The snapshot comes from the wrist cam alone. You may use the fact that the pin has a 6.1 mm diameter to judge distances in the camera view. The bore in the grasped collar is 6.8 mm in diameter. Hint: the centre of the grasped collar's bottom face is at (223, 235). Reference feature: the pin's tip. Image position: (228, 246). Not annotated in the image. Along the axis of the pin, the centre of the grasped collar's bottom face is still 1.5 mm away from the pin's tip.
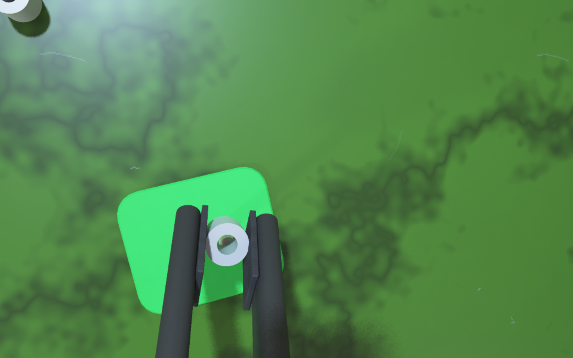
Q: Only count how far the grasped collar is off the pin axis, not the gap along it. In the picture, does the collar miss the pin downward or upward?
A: It misses upward in the picture.

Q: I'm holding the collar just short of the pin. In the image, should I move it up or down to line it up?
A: down
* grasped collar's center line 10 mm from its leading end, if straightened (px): (225, 241)
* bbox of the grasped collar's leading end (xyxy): [203, 216, 243, 255]
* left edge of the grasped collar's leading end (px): (203, 236)
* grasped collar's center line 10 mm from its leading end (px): (226, 241)
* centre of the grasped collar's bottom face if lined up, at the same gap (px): (228, 247)

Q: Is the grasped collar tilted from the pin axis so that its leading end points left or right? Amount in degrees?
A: 1° left
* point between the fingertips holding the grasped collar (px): (226, 224)

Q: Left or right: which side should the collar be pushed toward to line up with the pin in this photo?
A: right

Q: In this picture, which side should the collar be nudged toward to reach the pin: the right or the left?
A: It should be nudged toward the right.
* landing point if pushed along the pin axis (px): (223, 234)
